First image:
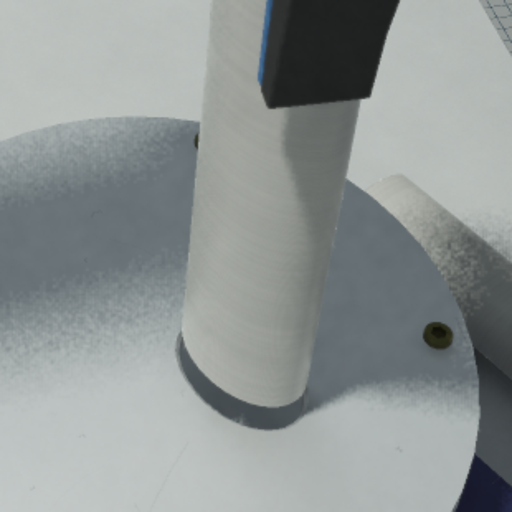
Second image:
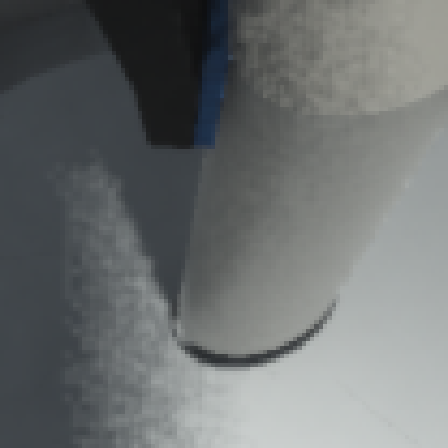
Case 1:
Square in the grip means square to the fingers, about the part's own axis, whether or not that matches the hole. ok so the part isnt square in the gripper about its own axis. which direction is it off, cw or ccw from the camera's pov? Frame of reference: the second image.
ccw
